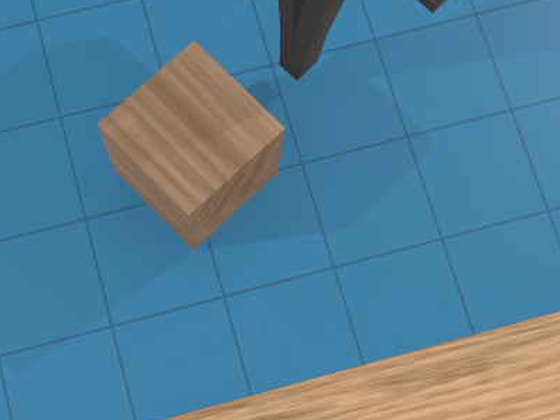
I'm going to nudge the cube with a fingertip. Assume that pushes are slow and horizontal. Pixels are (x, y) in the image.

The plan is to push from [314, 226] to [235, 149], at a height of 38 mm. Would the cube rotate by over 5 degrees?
Yes
